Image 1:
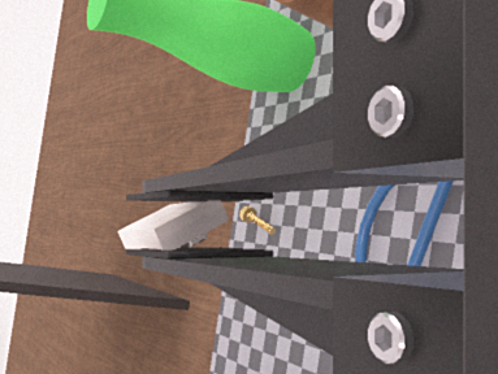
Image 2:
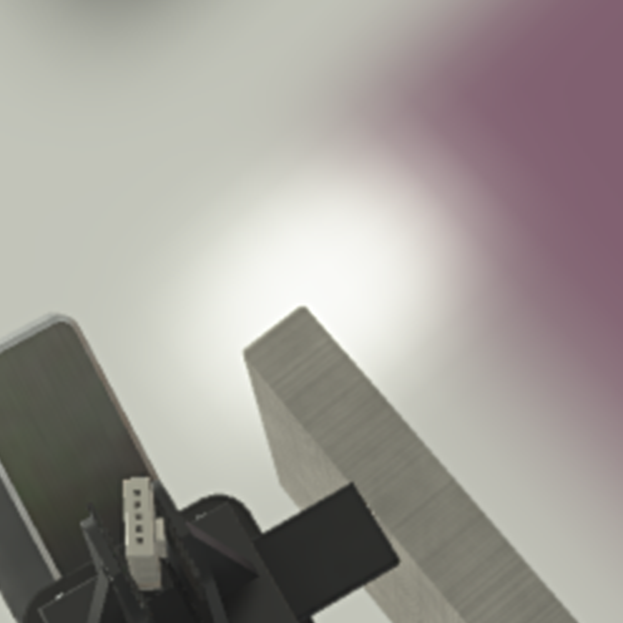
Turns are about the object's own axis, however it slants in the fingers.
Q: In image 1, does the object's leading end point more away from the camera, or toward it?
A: away
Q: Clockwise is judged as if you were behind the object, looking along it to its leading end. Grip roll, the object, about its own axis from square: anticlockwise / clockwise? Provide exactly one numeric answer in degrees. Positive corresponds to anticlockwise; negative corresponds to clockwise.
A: +25
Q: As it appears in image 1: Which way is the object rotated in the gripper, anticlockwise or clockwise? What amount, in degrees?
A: anticlockwise, 25°
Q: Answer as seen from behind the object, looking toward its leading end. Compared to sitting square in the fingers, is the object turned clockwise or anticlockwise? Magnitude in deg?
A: anticlockwise, 25°
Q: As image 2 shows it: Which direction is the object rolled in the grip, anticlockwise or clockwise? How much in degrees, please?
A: clockwise, 25°
